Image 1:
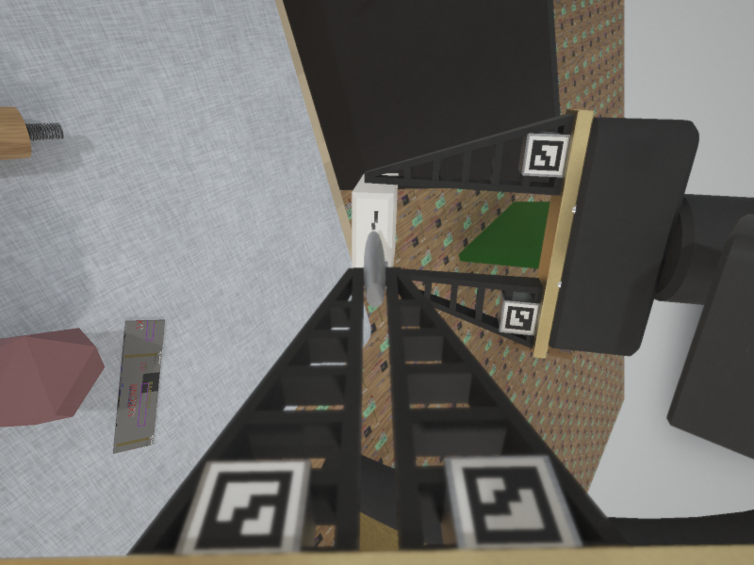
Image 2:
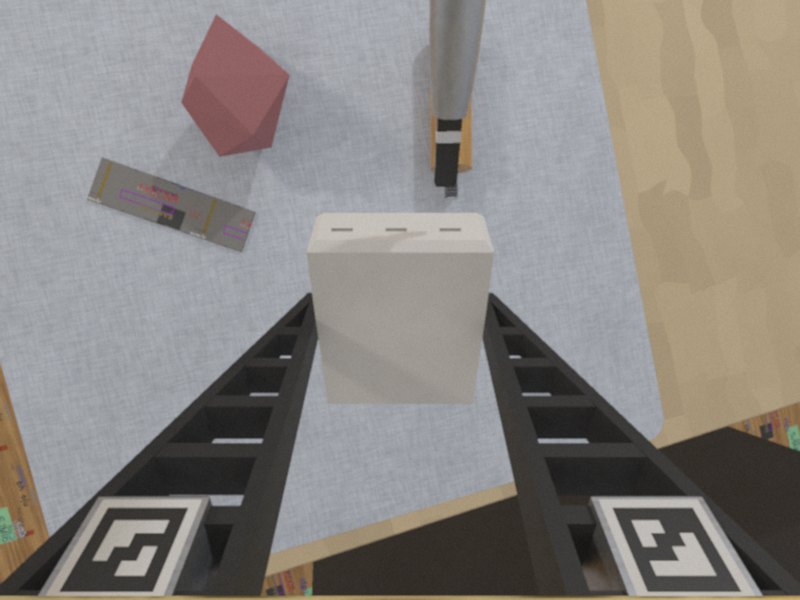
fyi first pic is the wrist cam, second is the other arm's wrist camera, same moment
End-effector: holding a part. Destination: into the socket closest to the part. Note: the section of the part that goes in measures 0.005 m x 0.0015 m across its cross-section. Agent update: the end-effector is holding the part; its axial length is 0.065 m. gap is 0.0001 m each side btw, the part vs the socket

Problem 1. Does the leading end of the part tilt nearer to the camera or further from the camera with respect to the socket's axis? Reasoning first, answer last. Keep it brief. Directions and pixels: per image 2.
If it were straight, the part would be seen about 66° from end-on
It's seen about 61° from end-on
Its rear end leans 66 - 61 = 5° nearer to the camera, so its leading end points further from the camera
=> further

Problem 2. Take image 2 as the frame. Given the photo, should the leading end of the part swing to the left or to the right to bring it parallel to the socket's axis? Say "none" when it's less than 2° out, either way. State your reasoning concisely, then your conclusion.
Leading end at x=445, y=185
30 mm back along its center line: x=455, y=37
If it were straight, that would be at x=454, y=33
The difference has a component of 1.3 px to the right
At about 5.46 px/mm, that's 1.3 / 5.46 = 0.2 mm
Its rear end leans asin(0.2 / 30) = 0° that way
=> none
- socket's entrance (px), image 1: x=376, y=216
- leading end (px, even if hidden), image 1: x=373, y=228
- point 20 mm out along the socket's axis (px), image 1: x=371, y=230
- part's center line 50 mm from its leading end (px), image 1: x=374, y=275
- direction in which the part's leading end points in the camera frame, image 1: [-0.02, -0.39, 0.92]
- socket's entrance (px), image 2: x=450, y=229
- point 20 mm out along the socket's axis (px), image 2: x=456, y=146
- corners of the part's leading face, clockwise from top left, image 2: x=435, y=184, x=454, y=183, x=454, y=186, x=436, y=187
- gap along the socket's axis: 11.1 mm
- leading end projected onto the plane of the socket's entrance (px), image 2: x=442, y=229
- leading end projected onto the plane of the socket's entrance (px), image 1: x=375, y=221

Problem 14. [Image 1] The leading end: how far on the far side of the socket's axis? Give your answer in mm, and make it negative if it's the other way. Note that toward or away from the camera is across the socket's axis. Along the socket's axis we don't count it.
1.9

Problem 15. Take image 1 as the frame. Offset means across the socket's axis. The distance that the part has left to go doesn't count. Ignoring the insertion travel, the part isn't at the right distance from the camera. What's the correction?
Bring it closer to the camera.

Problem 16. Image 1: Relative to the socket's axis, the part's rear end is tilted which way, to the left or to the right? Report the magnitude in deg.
right, 5°

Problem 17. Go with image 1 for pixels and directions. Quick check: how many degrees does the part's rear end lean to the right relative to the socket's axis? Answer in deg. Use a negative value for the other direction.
5
